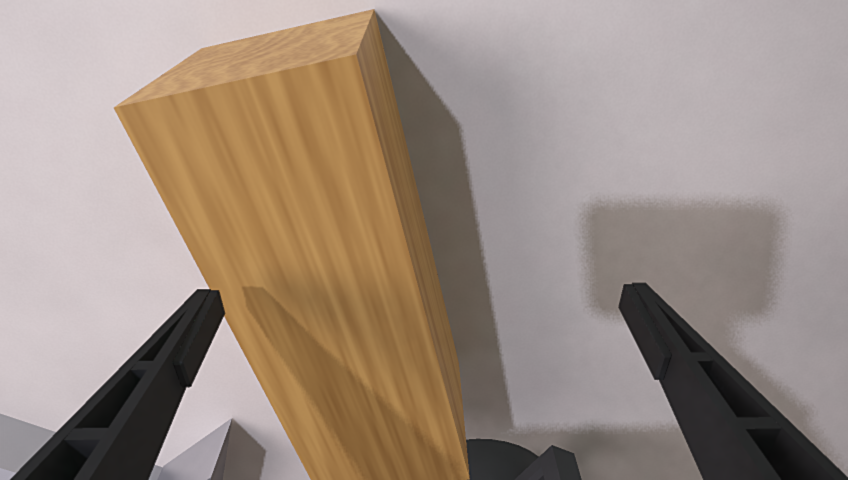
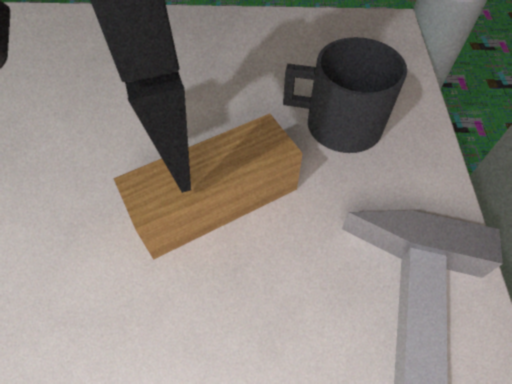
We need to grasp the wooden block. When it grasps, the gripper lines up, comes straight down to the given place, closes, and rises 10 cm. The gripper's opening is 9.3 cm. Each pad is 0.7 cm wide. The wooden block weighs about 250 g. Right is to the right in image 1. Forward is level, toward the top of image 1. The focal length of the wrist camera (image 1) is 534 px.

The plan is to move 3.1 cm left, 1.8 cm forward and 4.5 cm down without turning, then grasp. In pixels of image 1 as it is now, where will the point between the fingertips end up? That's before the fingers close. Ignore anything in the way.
(312, 151)

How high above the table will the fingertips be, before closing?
2.1 cm

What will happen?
It's held firmly, and lifts cleanly.
